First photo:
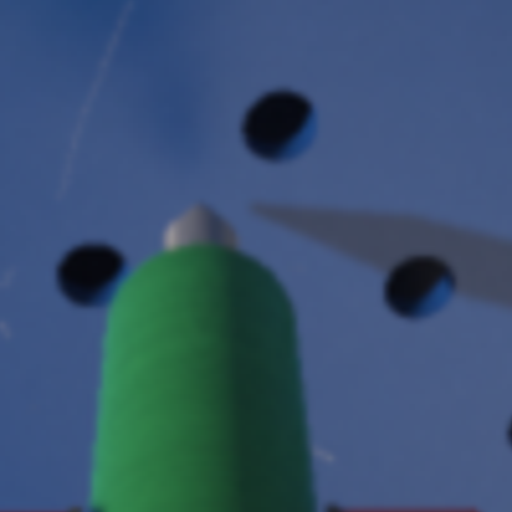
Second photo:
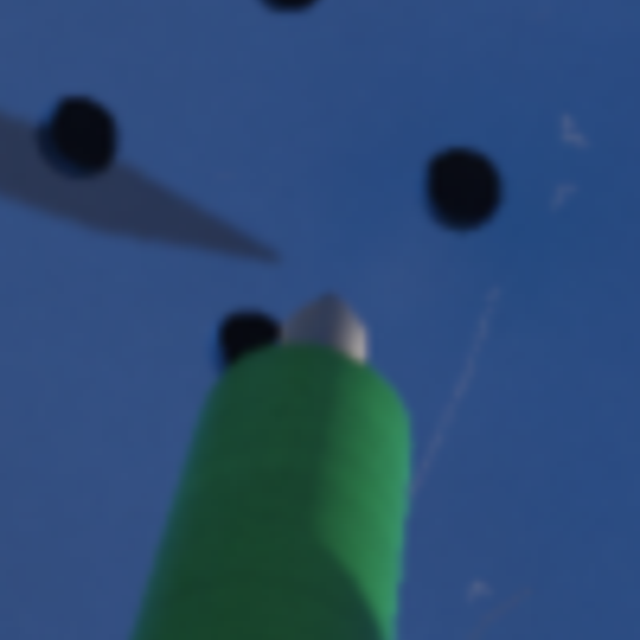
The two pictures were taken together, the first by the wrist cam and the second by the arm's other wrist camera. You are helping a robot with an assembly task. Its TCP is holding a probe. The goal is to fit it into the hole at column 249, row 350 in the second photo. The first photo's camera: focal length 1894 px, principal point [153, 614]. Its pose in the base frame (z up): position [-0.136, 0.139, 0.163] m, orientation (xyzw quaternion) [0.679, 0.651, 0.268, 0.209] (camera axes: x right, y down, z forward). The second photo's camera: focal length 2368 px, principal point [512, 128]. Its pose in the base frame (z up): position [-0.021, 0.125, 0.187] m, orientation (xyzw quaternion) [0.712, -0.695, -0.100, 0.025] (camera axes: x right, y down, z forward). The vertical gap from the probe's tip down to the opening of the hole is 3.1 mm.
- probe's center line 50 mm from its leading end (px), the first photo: [203, 504]
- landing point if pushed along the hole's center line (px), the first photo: [196, 189]
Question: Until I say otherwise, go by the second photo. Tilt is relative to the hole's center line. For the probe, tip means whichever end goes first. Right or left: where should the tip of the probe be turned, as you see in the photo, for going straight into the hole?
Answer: right
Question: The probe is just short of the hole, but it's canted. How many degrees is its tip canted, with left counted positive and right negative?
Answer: +6°
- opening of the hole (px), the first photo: [280, 126]
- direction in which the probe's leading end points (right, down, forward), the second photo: [0.00, -0.30, 0.96]
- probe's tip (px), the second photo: [332, 295]
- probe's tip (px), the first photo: [200, 207]
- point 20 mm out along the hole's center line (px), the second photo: [184, 431]
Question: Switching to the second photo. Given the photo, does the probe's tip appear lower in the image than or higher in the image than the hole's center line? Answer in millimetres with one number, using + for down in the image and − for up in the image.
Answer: -5.1
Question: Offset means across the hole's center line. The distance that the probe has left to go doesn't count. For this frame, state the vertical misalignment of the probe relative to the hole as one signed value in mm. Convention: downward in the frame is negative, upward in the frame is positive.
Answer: +5.1 mm
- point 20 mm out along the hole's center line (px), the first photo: [319, 244]
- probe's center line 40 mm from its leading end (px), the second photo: [281, 553]
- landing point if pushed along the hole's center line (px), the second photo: [340, 285]
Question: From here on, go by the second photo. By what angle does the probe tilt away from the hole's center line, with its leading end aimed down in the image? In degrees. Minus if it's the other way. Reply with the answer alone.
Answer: -7
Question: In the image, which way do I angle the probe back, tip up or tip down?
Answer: Tip down
